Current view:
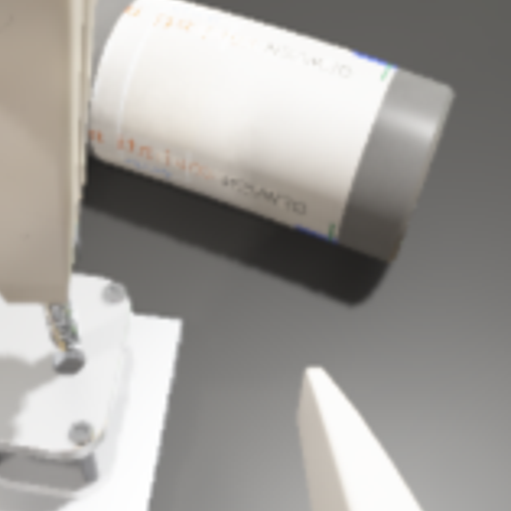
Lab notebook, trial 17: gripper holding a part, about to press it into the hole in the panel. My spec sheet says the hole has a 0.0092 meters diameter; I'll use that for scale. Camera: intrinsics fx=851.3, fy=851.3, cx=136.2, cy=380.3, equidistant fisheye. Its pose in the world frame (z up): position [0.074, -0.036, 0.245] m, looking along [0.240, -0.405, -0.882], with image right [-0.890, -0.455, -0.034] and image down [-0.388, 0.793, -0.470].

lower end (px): [66, 338]
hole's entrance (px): [68, 360]
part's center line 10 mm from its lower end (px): [62, 320]
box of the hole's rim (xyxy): [51, 345, 86, 376]
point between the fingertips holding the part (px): [43, 268]
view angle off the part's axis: 28 degrees
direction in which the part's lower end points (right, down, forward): [0.04, 0.41, 0.91]
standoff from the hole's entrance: 9.7 mm
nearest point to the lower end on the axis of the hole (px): [64, 341]
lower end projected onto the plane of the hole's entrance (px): [70, 357]

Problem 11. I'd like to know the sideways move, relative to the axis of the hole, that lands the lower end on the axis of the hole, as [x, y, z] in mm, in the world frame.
[0.0, 1.0, 0.0]

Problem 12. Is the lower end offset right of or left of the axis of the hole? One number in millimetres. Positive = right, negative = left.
+0.6

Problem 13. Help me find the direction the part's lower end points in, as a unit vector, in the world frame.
[0.03, -0.06, -1.00]

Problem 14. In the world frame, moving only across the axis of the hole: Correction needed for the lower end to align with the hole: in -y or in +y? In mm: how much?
+y, 1.0 mm

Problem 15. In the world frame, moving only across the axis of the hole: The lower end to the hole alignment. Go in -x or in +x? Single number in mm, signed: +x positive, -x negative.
0.0

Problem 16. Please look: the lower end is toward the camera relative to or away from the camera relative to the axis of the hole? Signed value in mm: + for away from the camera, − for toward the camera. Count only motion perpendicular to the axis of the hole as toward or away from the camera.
+0.7

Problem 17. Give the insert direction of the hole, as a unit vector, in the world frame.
[0.00, 0.00, -1.00]
